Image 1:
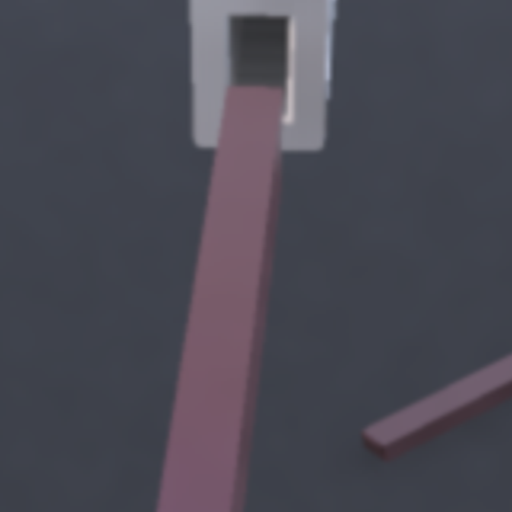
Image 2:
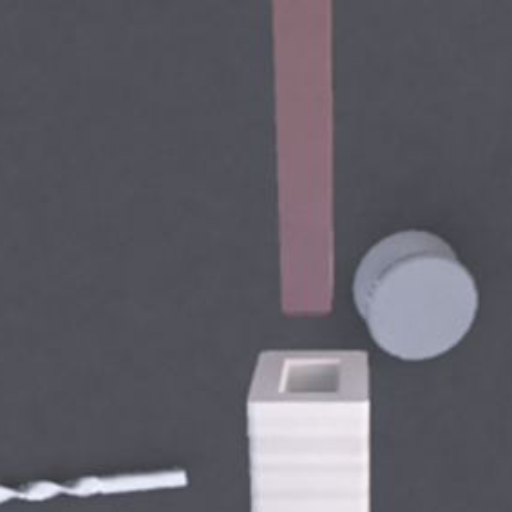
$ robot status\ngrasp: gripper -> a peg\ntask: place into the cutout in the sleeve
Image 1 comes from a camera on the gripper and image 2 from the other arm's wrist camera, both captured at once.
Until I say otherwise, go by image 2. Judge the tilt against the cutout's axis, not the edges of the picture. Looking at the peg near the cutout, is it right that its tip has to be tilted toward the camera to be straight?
Yes
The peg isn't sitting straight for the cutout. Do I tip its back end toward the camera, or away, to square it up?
Away
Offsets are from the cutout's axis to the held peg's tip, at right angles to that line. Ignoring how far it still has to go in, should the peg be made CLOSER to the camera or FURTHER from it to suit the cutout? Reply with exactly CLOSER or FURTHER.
CLOSER
